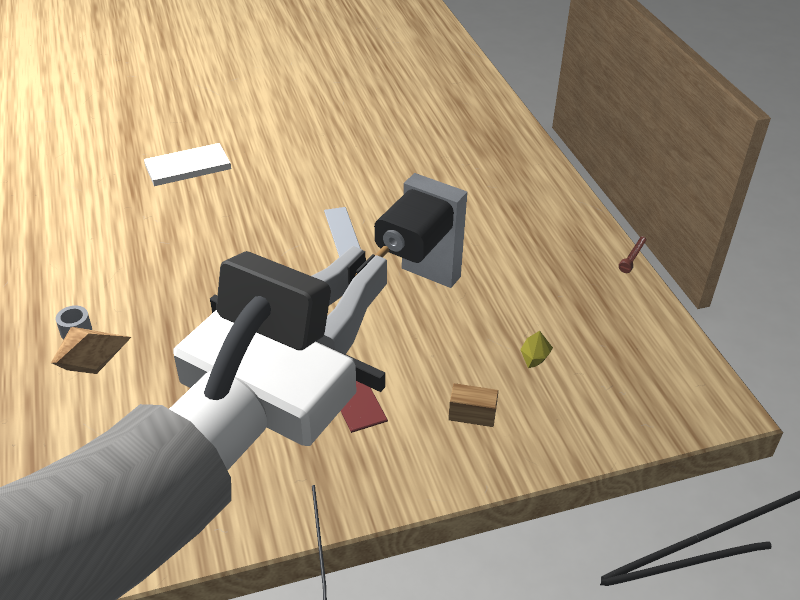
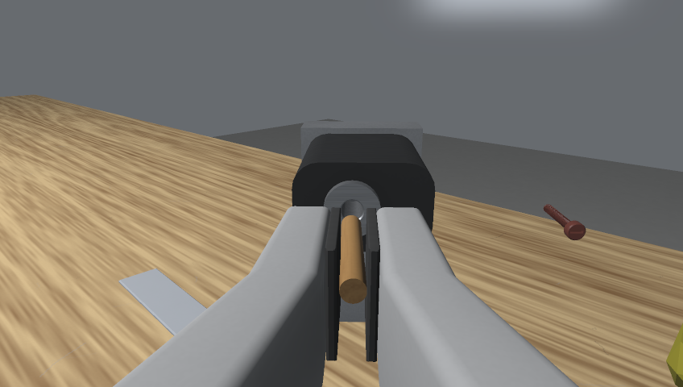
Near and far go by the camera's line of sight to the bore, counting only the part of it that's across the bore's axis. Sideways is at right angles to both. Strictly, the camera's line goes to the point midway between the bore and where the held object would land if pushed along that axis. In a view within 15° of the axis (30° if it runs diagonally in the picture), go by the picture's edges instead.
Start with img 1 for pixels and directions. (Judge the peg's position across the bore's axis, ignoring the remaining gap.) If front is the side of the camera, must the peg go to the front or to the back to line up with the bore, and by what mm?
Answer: To the front, 0.6 mm.
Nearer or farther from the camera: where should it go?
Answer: nearer
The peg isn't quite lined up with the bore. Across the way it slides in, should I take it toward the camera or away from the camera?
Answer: toward
